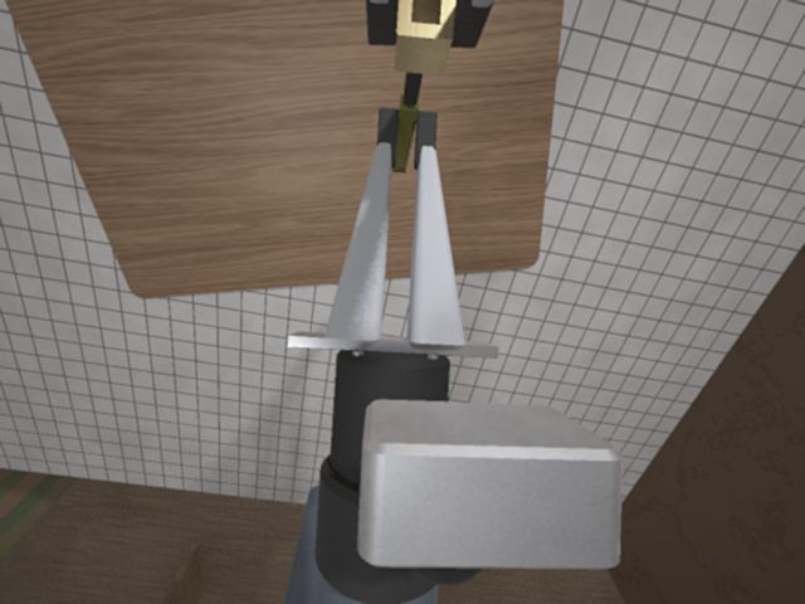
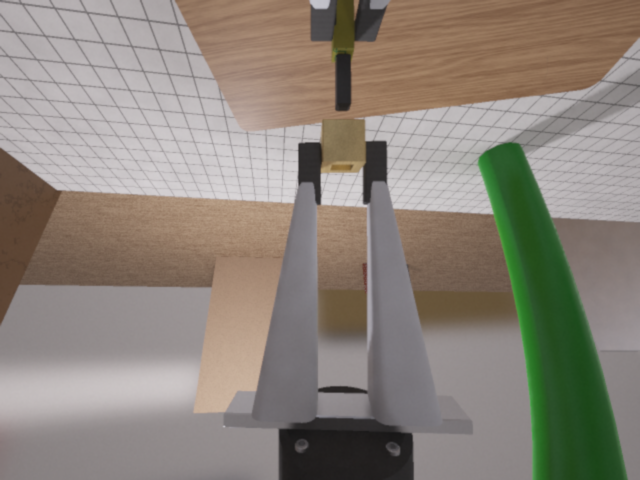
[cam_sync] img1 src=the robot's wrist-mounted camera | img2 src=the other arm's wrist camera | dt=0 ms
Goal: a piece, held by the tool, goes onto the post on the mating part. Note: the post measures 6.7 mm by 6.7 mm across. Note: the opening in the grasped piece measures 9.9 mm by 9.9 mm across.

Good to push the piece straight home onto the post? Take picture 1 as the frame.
Yes. It's lined up and straight, so push it straight on.
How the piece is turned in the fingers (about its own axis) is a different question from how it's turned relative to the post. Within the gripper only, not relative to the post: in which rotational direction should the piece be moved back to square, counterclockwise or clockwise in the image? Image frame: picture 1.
Counterclockwise
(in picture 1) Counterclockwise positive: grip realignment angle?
+4°
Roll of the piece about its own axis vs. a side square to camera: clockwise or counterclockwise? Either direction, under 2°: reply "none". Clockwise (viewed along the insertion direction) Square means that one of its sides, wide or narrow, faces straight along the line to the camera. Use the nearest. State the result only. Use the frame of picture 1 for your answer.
Counterclockwise
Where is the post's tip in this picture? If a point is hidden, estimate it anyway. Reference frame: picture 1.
(415, 65)
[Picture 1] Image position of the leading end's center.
(419, 49)
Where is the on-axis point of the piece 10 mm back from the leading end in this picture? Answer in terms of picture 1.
(423, 28)
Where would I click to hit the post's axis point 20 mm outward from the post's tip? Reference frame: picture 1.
(421, 26)
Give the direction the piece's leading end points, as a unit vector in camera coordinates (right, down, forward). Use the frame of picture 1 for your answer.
[-0.04, -0.01, 1.00]
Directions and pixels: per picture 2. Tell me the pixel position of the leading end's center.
(341, 128)
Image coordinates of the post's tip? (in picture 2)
(343, 109)
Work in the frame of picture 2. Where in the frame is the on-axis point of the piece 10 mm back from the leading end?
(341, 149)
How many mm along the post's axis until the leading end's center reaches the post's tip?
8 mm
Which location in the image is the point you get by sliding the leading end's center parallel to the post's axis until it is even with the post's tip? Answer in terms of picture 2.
(341, 110)
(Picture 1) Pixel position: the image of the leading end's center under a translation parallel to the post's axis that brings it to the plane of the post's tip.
(417, 63)
